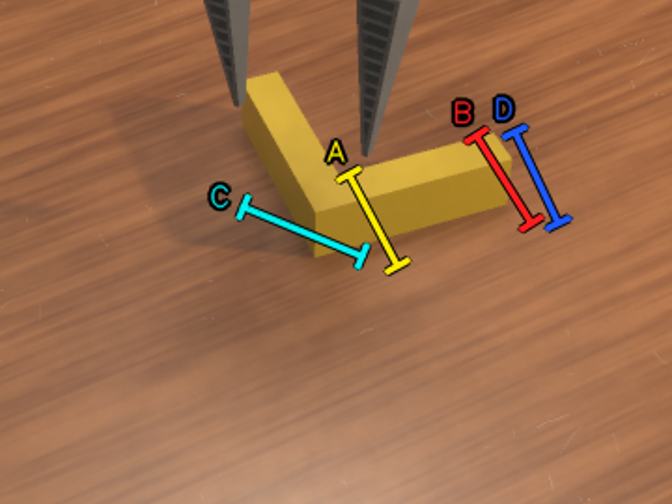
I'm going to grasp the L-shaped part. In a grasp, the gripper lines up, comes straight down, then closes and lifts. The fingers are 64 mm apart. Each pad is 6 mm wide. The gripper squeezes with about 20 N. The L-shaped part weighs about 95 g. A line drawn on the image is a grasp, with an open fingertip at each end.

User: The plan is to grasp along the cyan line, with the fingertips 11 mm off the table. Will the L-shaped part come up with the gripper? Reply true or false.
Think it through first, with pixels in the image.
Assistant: Open fingertips: (243, 207) and (362, 256)
Way in: clear.
The fingers overlap it by 19 mm from their tips.
They meet a corner or a slope.
That's too steep for friction to hold.
Answer: false
